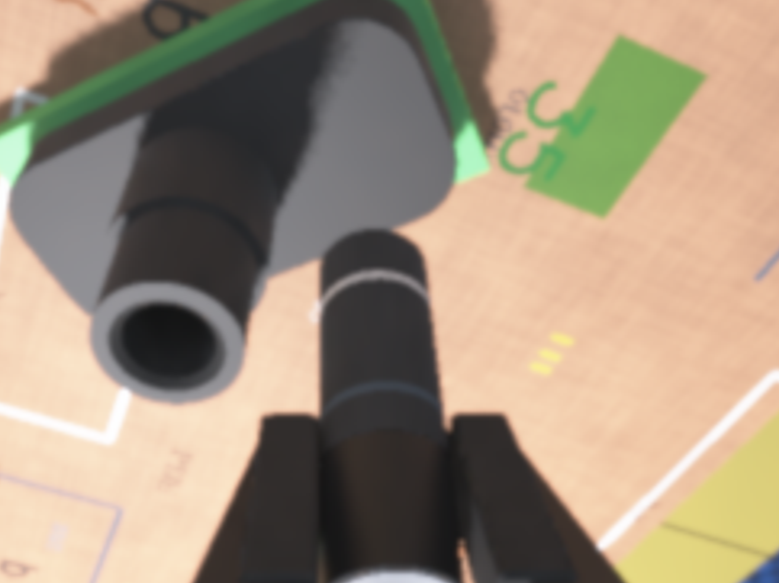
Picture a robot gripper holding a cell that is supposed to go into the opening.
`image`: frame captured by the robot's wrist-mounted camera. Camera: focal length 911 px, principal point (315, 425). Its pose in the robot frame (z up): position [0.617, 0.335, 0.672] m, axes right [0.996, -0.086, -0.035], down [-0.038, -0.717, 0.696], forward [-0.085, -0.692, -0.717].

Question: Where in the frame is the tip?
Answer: (372, 270)

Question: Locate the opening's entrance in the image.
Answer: (167, 347)

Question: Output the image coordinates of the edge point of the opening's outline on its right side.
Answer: (216, 354)

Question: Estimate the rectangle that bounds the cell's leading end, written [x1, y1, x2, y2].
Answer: [318, 226, 426, 311]

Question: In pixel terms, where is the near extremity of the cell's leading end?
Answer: (383, 227)

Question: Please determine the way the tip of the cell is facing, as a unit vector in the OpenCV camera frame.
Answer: [0.00, -0.76, 0.65]

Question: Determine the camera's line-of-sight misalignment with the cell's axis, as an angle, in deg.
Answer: 40°

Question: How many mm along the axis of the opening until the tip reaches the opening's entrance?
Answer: 6.1 mm

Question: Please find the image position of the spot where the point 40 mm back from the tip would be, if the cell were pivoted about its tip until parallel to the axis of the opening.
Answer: (376, 500)

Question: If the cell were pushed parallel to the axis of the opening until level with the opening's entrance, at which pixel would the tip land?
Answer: (372, 245)

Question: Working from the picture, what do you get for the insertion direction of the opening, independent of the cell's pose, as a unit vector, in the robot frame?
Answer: [0.00, 0.00, -1.00]

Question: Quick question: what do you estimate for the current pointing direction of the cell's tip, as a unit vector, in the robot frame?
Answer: [-0.03, 0.09, -1.00]

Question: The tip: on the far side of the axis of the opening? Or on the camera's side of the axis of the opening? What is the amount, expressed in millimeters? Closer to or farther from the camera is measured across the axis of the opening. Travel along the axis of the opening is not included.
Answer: camera's side, 22.9 mm

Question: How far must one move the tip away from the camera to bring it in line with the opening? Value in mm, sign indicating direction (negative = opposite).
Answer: 22.9

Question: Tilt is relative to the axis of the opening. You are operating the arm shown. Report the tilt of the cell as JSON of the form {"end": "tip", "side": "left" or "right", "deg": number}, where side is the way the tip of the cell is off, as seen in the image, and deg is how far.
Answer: {"end": "tip", "side": "left", "deg": 3}

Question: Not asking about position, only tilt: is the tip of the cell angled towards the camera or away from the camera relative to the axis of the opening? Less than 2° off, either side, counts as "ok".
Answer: towards

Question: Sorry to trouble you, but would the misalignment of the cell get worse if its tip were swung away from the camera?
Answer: No

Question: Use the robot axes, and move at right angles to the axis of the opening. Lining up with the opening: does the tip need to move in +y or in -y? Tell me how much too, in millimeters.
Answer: -y, 16.2 mm
